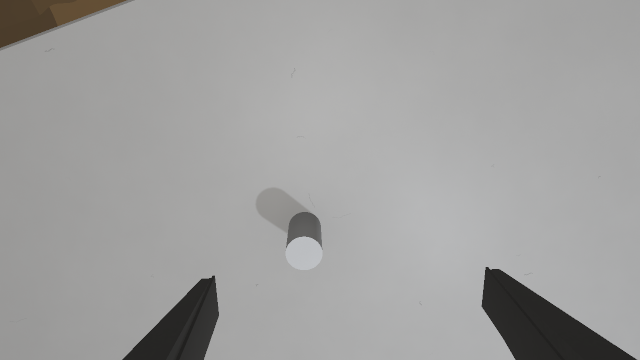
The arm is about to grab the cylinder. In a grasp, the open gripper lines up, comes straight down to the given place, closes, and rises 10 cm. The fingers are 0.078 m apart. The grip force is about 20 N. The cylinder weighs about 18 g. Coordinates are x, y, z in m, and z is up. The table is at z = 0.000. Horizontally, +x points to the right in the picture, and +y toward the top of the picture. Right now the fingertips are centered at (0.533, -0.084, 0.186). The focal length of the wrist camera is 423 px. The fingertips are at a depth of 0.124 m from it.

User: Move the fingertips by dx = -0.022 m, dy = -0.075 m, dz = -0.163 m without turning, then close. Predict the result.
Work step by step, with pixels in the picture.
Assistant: Open fingertips: (242, 261) and (351, 258)
Their height above the table: 0.023 m
Way in: clear.
The fingers overlap it by 0.021 m from their tips.
They only catch its edge, so the first finger pushes it aside.
Answer: A finger catches its edge, and pushes it aside.

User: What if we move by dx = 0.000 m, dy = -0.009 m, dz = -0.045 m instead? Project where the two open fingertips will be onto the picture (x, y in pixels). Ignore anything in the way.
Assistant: (242, 253) and (437, 247)

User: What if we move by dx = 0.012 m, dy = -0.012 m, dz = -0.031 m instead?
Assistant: (268, 277) and (478, 271)

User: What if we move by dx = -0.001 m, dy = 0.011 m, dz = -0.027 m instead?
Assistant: (226, 224) and (452, 217)

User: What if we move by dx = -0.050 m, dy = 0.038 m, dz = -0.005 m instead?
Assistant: (27, 166) and (311, 158)

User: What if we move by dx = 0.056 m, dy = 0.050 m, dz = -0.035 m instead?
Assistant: (393, 106) and (622, 100)

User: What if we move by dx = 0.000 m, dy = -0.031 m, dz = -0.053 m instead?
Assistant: (247, 291) and (427, 286)

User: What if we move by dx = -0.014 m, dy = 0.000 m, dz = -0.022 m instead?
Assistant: (187, 260) and (416, 253)
